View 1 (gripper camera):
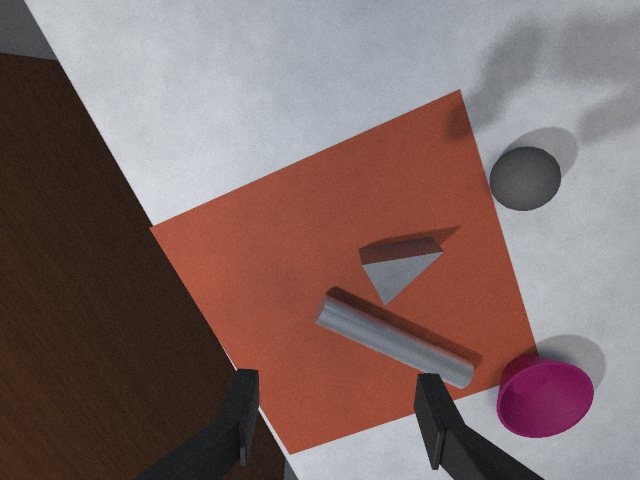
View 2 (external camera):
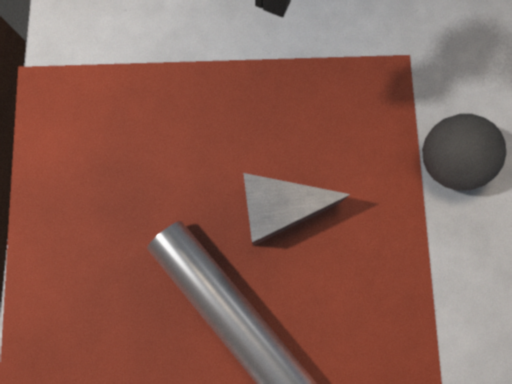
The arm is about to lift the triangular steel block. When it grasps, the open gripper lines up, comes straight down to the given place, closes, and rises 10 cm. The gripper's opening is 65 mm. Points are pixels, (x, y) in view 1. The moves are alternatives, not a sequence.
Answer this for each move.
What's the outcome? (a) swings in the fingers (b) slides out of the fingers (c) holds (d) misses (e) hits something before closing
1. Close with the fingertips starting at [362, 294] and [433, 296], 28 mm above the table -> b
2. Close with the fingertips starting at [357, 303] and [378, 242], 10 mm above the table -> e
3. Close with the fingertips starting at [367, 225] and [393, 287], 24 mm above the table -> e
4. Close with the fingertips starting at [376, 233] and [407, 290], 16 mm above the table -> c
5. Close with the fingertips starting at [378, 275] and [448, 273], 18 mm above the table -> e
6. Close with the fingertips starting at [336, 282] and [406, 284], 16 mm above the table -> b
